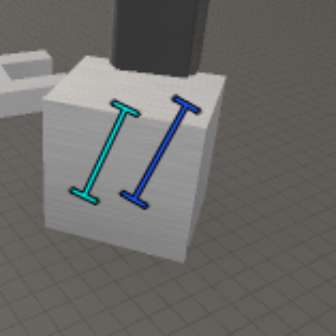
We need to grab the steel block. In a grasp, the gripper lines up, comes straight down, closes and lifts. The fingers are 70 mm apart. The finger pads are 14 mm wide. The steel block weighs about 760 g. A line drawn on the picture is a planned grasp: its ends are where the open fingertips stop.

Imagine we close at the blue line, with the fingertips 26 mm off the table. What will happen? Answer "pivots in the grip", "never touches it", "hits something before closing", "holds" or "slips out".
holds
